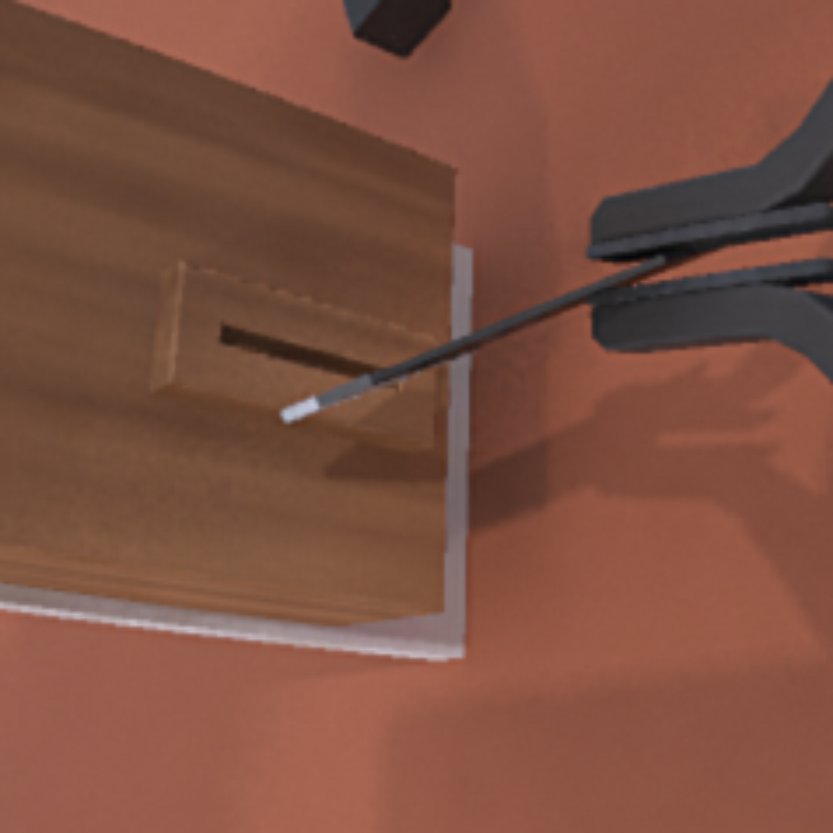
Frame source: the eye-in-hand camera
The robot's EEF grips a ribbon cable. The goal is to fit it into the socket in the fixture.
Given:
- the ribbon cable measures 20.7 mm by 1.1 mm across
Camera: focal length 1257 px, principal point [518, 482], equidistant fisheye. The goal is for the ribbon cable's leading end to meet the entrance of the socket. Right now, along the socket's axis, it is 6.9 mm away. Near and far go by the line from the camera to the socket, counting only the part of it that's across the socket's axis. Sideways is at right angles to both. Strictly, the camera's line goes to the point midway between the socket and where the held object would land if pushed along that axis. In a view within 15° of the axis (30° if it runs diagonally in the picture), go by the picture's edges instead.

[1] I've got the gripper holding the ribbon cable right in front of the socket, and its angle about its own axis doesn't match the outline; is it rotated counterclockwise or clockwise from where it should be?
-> It's rotated 28° counterclockwise from where it should be.
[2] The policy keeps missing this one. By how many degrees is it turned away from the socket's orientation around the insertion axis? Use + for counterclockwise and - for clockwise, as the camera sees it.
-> 28°
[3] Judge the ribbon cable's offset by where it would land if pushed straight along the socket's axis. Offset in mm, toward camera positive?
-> 3.6 mm
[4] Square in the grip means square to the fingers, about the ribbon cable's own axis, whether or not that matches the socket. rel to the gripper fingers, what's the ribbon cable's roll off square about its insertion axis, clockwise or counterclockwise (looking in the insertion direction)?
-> counterclockwise
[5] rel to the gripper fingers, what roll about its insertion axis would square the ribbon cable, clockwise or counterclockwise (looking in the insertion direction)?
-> clockwise
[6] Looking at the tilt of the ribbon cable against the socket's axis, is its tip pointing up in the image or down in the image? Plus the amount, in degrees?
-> 1 degree down
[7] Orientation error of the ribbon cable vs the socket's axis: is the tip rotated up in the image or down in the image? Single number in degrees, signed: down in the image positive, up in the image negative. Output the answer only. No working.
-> 1
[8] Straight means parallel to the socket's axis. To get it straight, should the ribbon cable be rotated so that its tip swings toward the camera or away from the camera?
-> Away from the camera
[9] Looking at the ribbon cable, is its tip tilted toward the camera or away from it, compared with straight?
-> toward
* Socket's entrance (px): [315, 357]
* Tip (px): [345, 395]
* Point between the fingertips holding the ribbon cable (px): [603, 278]
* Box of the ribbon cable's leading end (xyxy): [280, 371, 401, 422]
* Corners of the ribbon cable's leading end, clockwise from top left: [280, 411], [397, 371], [401, 381], [285, 422]
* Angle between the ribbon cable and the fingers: 25 degrees
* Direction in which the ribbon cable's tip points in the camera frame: [-0.83, 0.28, 0.48]
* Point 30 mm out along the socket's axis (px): [516, 270]
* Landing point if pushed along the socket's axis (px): [306, 410]
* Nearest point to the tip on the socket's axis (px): [354, 340]
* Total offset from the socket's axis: 5.8 mm
